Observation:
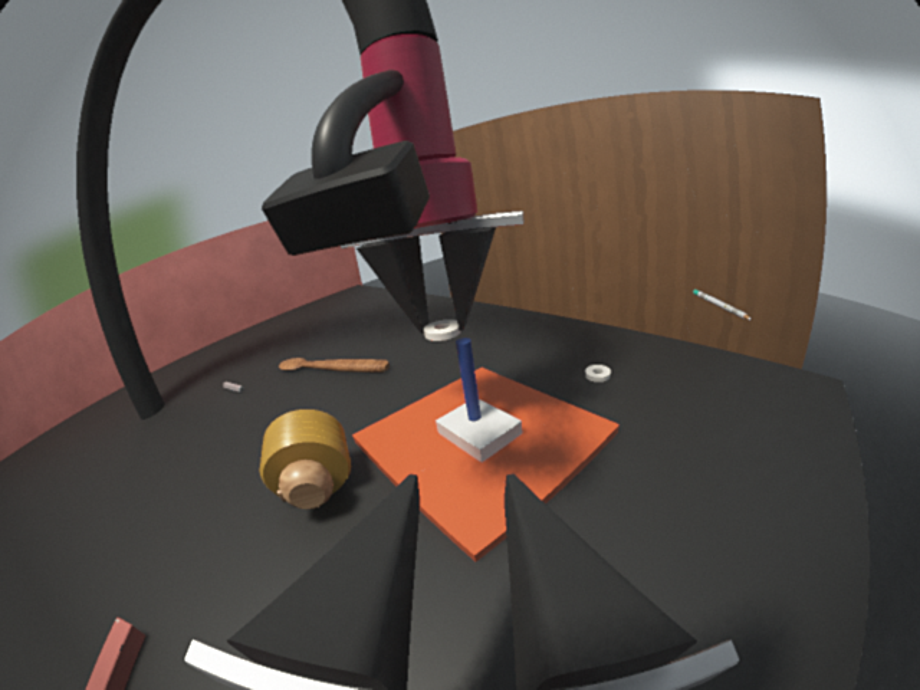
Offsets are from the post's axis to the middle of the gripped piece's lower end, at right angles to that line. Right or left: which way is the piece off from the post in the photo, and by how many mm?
Left, 10.8 mm
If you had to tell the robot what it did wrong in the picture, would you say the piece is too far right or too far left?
I'd say it's too far left.
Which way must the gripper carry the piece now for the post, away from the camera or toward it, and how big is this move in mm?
Toward the camera, 4.3 mm.
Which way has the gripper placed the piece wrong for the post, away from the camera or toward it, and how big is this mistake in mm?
Away from the camera, 4.3 mm.
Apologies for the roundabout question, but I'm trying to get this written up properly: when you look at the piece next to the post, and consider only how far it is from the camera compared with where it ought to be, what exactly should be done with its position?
Move it closer to the camera
